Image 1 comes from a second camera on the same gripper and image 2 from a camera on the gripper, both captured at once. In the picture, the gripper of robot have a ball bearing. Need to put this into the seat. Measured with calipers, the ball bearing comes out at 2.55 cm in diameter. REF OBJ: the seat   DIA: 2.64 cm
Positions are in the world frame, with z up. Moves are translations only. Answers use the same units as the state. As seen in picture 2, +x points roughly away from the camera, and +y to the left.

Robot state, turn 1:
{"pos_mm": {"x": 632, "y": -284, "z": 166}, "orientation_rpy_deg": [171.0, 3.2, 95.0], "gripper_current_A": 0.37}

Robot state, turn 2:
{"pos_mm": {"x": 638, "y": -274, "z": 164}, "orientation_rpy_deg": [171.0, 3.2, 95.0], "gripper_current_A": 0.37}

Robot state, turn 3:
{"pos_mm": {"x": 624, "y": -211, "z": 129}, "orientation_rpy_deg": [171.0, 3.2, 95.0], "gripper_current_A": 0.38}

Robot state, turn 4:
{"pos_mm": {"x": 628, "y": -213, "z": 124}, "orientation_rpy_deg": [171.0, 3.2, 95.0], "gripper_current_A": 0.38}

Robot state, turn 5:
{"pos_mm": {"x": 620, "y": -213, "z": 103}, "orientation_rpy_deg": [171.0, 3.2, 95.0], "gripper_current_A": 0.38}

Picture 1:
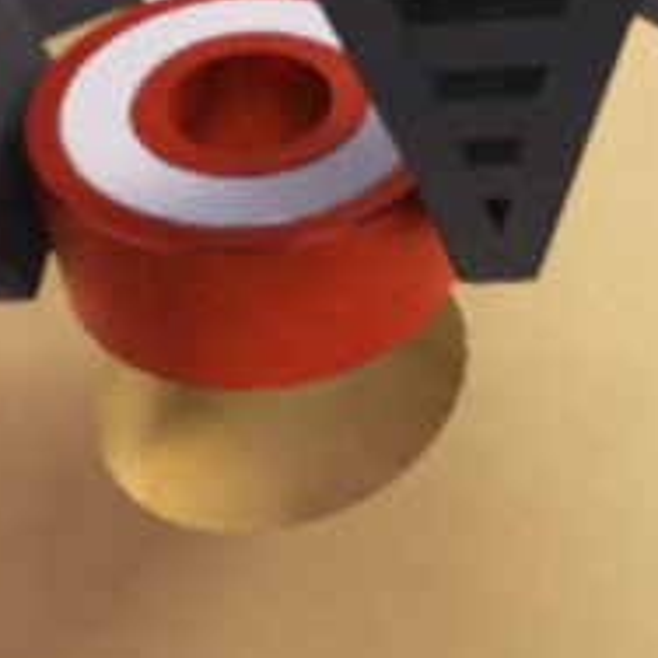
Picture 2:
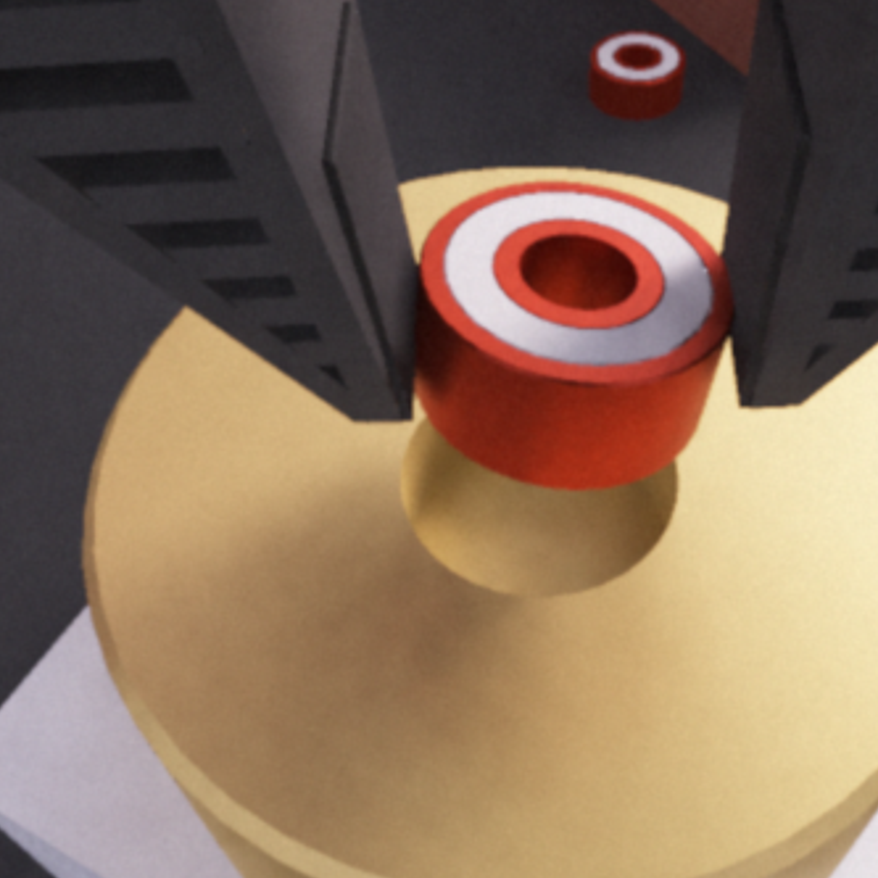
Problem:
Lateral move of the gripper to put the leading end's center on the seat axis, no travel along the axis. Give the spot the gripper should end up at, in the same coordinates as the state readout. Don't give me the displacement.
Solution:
{"x": 618, "y": -211, "z": 103}

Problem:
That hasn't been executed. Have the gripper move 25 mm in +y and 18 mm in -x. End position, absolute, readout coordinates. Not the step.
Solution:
{"x": 602, "y": -188, "z": 103}

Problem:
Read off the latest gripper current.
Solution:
0.38 A

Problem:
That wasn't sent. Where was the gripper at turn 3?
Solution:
{"x": 624, "y": -211, "z": 129}
